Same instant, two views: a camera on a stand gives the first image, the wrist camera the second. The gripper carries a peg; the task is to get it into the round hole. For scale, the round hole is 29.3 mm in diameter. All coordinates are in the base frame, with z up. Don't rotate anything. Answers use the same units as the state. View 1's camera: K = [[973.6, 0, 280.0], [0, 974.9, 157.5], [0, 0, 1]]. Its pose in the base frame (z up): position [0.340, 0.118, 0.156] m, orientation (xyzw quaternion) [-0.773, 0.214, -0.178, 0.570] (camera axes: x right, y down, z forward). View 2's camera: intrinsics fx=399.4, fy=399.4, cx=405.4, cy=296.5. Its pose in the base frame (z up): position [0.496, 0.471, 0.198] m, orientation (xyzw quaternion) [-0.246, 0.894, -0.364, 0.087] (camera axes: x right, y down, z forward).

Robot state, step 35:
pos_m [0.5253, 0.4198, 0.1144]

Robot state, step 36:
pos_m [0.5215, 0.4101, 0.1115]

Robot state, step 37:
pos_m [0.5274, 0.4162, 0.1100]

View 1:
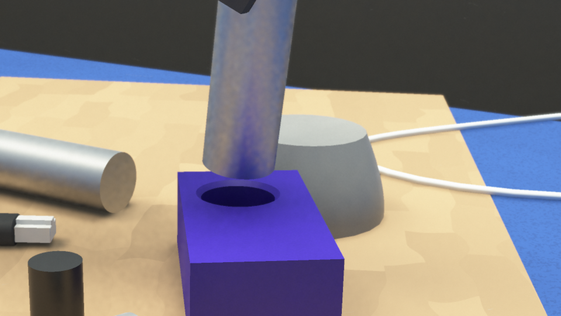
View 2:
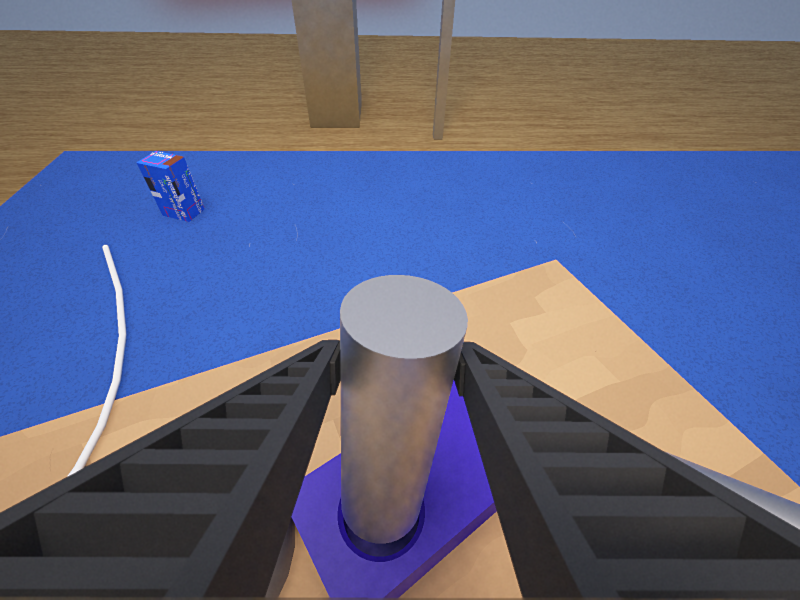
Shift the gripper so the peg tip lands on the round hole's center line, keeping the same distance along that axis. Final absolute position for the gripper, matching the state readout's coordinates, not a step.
[0.5275, 0.4163, 0.1100]
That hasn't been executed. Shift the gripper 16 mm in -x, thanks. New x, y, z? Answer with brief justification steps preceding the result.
Now at [0.5274, 0.4162, 0.1100]
Move by [-0.0160, 0.0000, 0.0000]
x: 0.5274 - 0.0160 = 0.5114
y: 0.4162 + 0.0000 = 0.4162
z: 0.1100 + 0.0000 = 0.1100
=> [0.5114, 0.4162, 0.1100]
